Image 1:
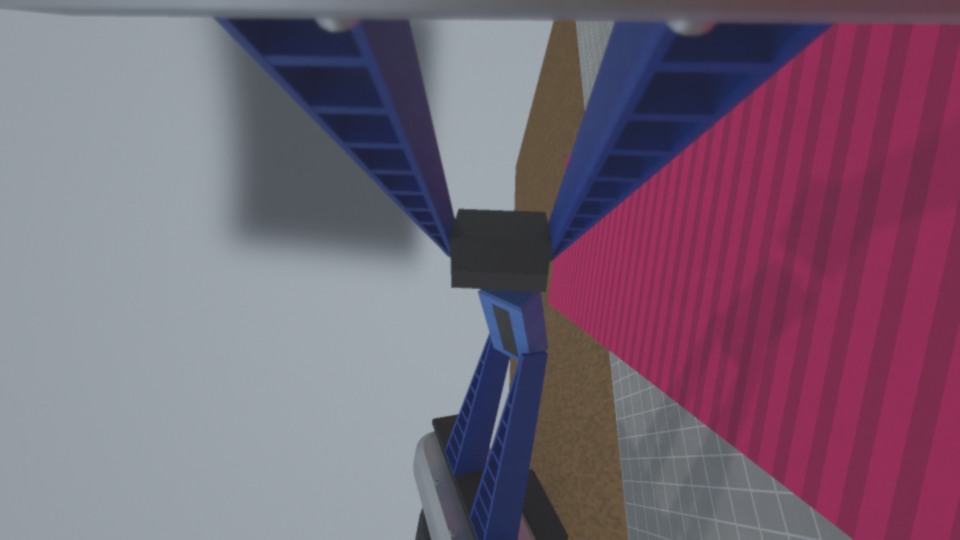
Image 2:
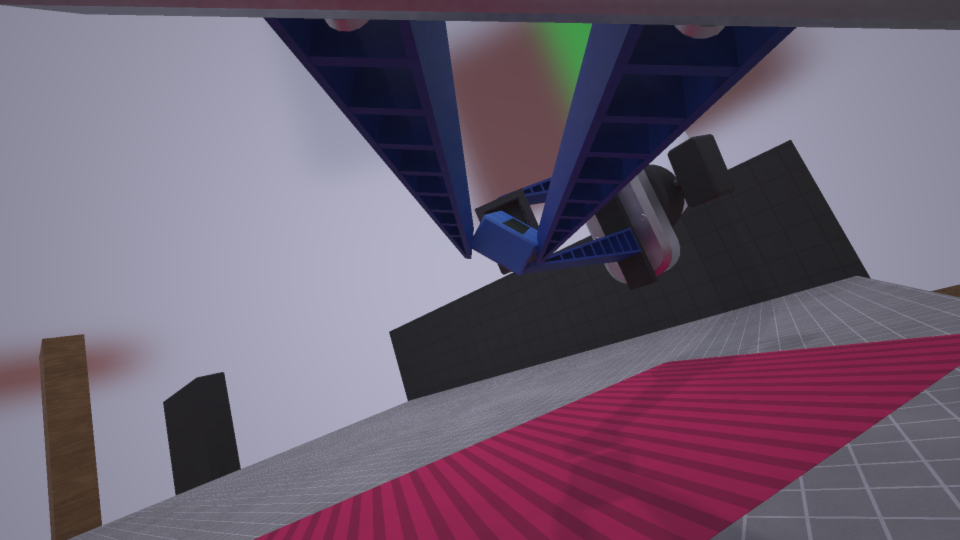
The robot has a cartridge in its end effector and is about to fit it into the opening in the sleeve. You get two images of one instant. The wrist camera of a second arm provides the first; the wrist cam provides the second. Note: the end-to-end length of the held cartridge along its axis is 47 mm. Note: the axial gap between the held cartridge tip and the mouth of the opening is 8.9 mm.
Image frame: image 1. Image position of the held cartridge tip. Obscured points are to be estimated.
(508, 289)
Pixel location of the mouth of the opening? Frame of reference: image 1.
(498, 271)
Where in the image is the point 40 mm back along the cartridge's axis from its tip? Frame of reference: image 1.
(519, 341)
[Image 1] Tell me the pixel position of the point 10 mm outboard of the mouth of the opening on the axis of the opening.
(498, 289)
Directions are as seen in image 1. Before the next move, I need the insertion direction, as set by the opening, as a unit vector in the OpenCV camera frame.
[0.02, -0.85, -0.52]
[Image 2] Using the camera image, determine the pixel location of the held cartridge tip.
(515, 234)
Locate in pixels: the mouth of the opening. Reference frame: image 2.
(511, 230)
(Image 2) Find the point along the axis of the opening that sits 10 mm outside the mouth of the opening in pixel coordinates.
(510, 226)
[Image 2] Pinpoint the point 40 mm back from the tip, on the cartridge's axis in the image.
(504, 243)
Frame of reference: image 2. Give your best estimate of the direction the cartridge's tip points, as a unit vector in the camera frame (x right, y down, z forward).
[0.22, -0.19, 0.96]
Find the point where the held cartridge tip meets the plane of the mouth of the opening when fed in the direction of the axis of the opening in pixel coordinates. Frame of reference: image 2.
(516, 237)
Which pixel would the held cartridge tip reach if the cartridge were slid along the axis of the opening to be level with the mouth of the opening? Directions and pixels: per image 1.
(509, 272)
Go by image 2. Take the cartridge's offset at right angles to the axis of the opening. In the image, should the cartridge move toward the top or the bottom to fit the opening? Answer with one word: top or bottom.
top
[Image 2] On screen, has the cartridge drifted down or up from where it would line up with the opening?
Down
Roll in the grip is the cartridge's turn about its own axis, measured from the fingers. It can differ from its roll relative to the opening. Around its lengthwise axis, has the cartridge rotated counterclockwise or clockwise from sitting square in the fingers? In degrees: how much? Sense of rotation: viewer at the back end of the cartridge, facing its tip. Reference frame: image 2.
clockwise, 25.2°
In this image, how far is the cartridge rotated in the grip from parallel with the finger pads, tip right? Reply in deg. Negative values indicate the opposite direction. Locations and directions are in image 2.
8.2
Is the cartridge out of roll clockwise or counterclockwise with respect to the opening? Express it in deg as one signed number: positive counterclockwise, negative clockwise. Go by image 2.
36.9
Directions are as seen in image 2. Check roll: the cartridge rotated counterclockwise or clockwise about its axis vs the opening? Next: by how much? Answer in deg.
counterclockwise, 36.9°
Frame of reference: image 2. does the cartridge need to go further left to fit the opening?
yes
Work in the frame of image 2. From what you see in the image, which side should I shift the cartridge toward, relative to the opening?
The left
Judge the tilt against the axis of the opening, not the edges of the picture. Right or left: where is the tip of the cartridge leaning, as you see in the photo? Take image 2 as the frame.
right
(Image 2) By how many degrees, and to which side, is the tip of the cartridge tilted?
5.5° to the right
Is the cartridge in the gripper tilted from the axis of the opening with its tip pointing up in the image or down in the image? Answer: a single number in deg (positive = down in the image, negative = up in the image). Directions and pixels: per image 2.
-14.9
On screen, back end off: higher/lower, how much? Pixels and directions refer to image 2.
Lower, 14.9°
